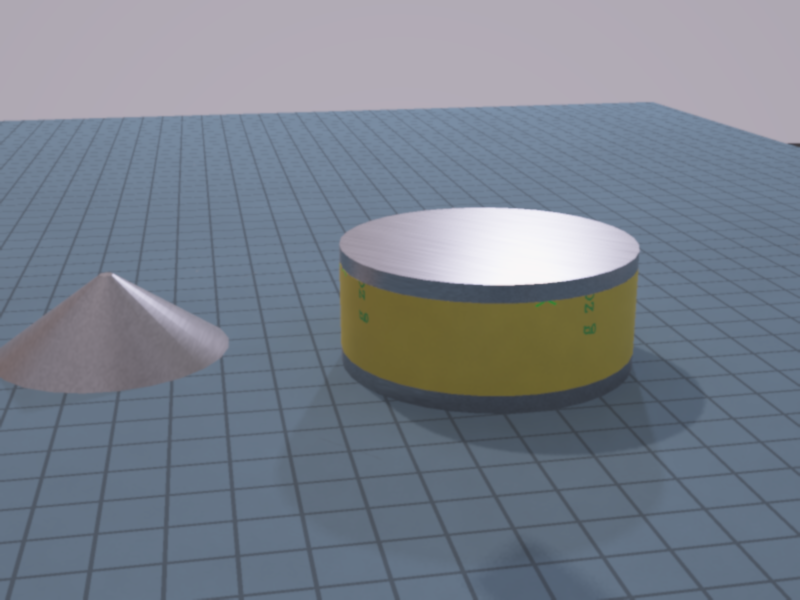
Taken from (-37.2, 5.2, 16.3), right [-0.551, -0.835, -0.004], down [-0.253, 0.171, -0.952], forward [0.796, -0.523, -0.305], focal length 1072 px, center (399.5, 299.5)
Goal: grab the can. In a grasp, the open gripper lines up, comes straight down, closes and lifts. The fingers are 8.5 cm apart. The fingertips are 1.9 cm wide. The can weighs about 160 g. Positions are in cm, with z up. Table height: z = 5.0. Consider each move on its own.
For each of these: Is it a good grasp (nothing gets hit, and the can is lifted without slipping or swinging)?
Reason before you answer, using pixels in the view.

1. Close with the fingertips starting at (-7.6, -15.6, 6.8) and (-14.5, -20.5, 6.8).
Open fingertips: (431, 241) and (681, 265)
Their height above the table: 1.8 cm
Way in: clear.
Between the pads: nothing. They close 0.3 cm to the side of it.
Answer: No

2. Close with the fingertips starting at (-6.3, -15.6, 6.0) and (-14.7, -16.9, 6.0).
Open fingertips: (413, 255) and (601, 310)
Their height above the table: 1.0 cm
Way in: a finger hits the can at (622, 232).
Answer: No
